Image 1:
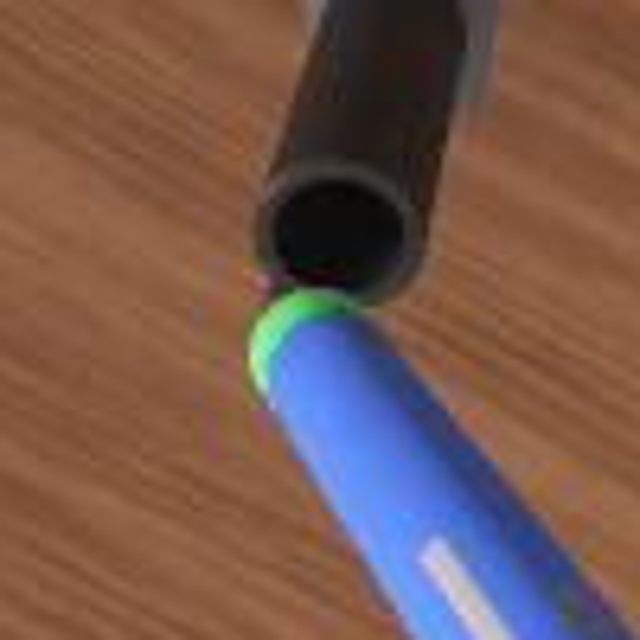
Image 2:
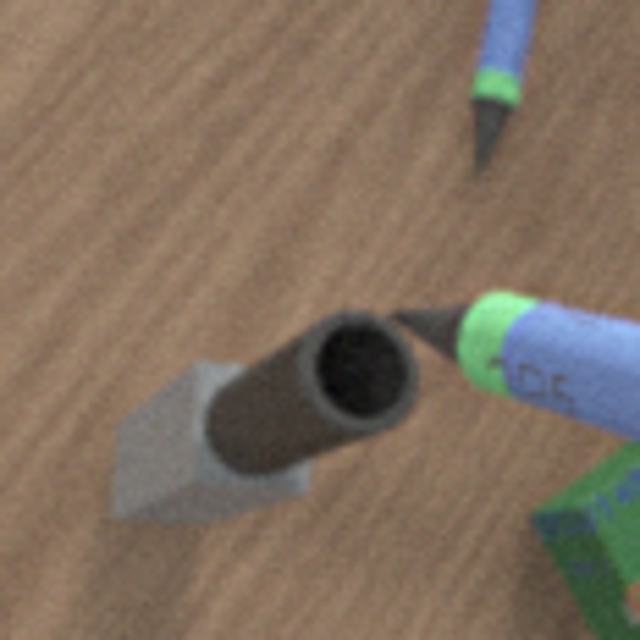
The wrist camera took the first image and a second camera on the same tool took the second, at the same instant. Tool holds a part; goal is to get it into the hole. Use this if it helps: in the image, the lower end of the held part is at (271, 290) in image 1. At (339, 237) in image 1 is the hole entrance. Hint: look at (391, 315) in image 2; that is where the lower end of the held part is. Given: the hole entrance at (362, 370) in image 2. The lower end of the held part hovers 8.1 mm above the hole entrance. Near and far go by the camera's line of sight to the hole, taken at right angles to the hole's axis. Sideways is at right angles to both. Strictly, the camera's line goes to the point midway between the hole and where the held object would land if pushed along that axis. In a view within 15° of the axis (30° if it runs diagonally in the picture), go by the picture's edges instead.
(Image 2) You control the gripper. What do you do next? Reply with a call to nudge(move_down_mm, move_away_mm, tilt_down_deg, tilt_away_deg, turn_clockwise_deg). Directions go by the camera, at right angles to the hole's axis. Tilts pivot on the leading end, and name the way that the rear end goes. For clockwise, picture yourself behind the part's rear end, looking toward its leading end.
nudge(3.7, -2.2, -25, -2, 0)
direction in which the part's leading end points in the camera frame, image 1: [-0.34, -0.07, 0.94]
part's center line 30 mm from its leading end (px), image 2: (597, 371)
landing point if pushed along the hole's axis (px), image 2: (361, 332)
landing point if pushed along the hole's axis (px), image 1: (286, 238)
